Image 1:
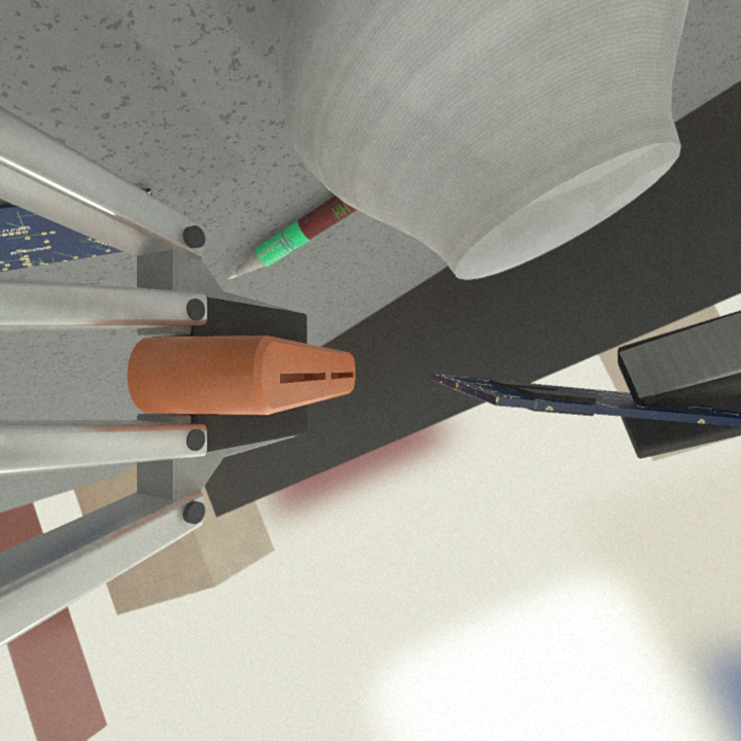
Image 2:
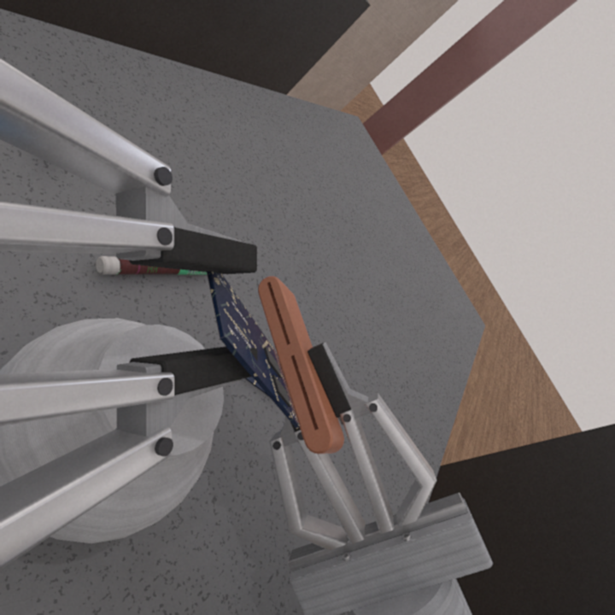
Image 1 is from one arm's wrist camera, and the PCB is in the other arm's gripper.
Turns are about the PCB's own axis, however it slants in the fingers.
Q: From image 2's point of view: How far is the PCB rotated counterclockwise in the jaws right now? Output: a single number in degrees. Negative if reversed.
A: +31.6

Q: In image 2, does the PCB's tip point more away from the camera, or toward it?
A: Away

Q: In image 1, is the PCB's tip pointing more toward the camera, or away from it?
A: Toward

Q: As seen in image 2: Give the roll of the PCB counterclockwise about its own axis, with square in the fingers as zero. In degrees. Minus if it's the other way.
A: +31.6

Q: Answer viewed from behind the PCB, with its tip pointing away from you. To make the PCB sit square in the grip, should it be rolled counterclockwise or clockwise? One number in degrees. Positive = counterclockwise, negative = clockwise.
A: -31.6

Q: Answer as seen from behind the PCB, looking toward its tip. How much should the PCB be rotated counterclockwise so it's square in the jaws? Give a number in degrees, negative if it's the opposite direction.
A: -31.6
